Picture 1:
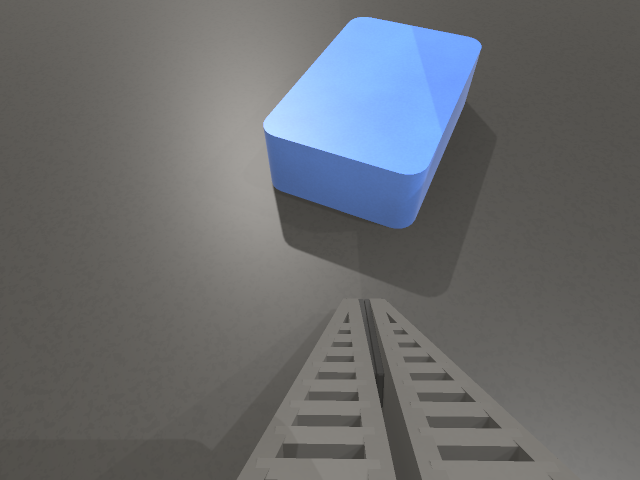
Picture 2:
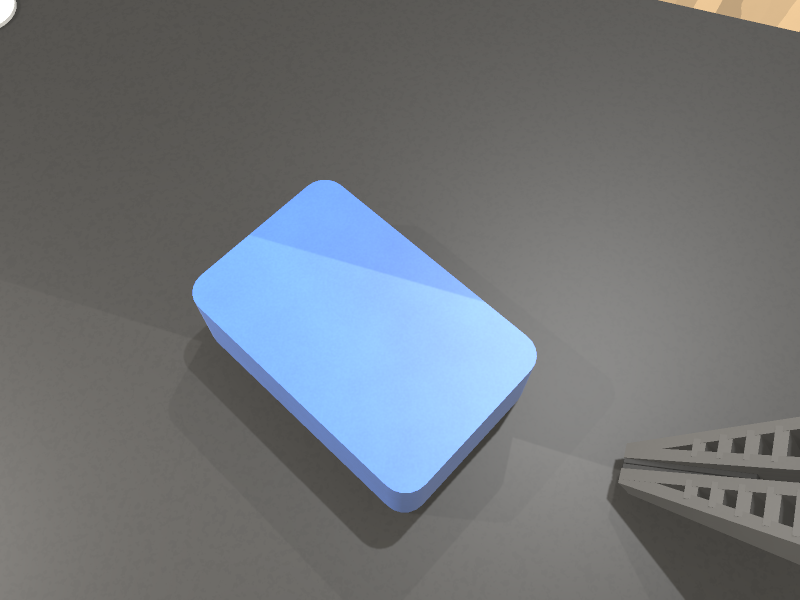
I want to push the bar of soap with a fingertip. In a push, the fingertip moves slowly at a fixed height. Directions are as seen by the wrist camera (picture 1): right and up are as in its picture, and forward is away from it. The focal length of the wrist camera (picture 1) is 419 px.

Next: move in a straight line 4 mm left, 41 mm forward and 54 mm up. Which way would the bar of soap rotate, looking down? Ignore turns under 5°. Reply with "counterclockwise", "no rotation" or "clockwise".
clockwise
